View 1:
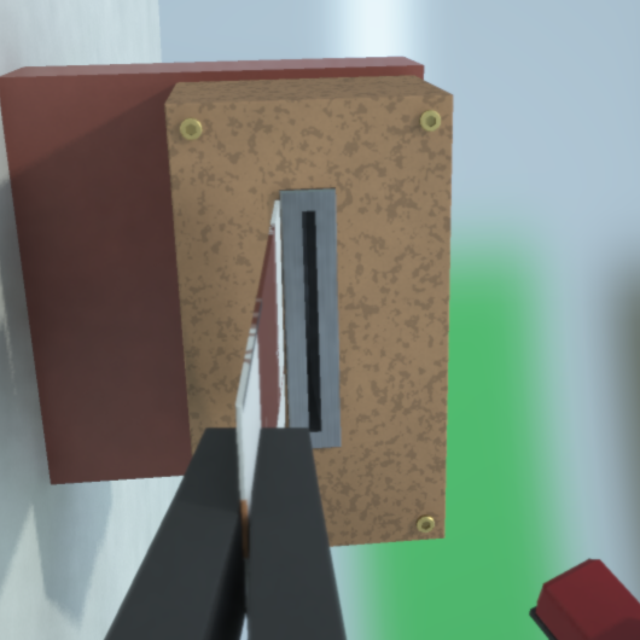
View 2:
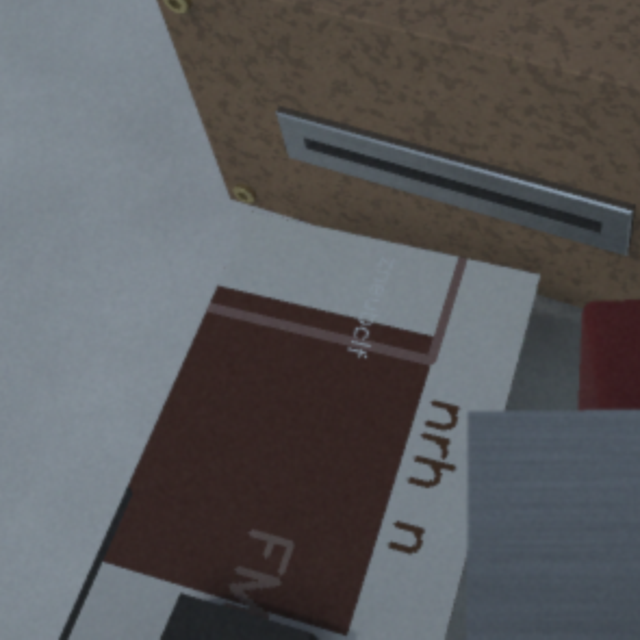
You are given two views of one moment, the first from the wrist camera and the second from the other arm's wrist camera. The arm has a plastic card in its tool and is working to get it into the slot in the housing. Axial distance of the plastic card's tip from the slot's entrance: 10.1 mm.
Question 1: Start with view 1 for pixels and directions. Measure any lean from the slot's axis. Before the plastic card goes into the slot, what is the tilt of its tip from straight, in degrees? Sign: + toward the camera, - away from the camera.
+5°
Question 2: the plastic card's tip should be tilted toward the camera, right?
no
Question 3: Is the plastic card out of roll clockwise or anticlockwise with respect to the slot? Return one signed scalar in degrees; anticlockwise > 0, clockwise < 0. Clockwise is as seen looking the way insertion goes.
-1
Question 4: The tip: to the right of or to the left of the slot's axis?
Left
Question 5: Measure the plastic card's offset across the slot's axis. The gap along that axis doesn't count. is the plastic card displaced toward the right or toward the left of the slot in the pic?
toward the left
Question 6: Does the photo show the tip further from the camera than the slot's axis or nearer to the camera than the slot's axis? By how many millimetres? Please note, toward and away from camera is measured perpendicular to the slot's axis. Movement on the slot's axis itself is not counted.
8.0 mm nearer
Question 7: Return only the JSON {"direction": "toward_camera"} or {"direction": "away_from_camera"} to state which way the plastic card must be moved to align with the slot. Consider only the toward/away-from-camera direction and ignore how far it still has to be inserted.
{"direction": "away_from_camera"}
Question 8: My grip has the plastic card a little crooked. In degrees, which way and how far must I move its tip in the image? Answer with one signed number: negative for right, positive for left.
7°
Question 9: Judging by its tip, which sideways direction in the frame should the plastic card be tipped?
Left
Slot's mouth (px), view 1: (312, 325)
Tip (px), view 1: (280, 314)
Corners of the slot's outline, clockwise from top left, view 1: (301, 211), (315, 210), (321, 431), (308, 432)
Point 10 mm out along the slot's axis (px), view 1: (315, 340)
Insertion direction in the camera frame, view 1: [-0.10, -0.32, 0.94]
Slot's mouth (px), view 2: (446, 183)
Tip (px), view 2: (391, 242)
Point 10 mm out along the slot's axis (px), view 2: (424, 227)
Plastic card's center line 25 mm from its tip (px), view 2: (344, 374)
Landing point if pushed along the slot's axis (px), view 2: (414, 199)
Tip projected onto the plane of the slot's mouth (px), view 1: (278, 300)
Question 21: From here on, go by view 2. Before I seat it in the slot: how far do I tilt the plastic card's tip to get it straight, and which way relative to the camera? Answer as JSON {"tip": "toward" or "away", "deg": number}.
{"tip": "away", "deg": 4}
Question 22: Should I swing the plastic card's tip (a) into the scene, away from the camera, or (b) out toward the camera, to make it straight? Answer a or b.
a
